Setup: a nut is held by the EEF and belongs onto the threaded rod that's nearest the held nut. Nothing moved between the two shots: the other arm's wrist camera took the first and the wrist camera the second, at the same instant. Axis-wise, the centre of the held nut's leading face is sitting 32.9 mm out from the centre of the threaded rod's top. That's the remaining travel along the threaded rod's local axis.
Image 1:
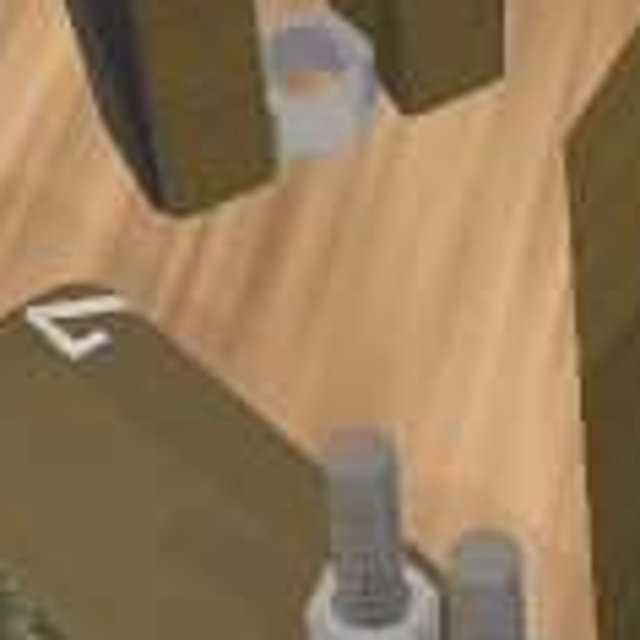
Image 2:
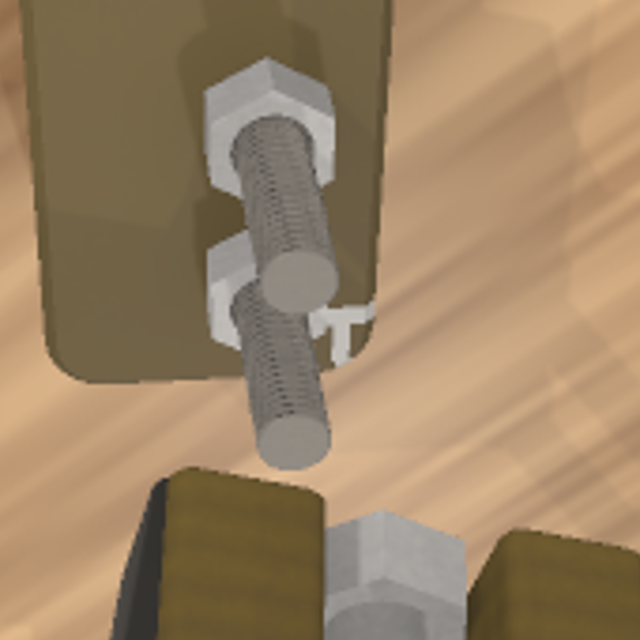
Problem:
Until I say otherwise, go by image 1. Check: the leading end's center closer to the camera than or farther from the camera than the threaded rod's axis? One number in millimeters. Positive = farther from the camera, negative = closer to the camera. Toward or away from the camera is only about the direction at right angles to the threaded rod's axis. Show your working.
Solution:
Image 1: leading end at [307, 103], threaded rod at [359, 449]
Image 2: leading end at [380, 564], threaded rod at [300, 284]
Let g be the gap along the axis, d the offset away from image 1's camera, and s the offset to the right in image 1
s ≈ -1.7 mm
In image 1 it looks 25.7 mm out along the axis: 0.71 g + 0.71 d = 25.7
In image 2 it looks 17.0 mm out along the axis: 0.6 g - 0.55 d + 0.58 s = 17.0
Solving: g = 33.0 mm, d = 3.2 mm
Answer: 3.2

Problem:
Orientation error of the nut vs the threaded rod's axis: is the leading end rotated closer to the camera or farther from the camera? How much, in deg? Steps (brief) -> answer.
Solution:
If it were straight, the nut would be seen about 51° from end-on
It's seen about 39° from end-on
Its back end leans 51 - 39 = 12° closer to the camera, so its leading end points farther from the camera
Answer: 12° farther

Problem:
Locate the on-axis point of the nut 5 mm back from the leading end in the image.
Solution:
[302, 61]

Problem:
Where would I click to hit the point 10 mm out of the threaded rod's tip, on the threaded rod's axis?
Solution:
[351, 357]

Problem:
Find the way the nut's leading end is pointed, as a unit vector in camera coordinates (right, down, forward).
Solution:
[0.08, 0.67, 0.74]

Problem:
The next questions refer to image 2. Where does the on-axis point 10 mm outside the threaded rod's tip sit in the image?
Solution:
[318, 371]

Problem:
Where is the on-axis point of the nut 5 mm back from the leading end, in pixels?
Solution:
[380, 634]

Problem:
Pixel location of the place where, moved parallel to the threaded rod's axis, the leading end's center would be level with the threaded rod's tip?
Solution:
[309, 240]

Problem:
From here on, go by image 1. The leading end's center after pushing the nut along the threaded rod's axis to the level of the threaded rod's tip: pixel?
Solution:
[335, 421]
